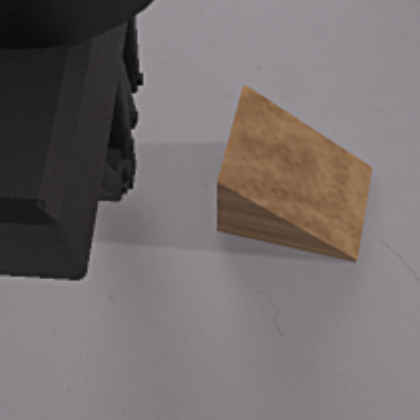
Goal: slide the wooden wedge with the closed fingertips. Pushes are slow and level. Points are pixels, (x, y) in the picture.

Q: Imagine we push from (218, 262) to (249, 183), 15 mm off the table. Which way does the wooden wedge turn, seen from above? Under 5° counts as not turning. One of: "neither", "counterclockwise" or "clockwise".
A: clockwise
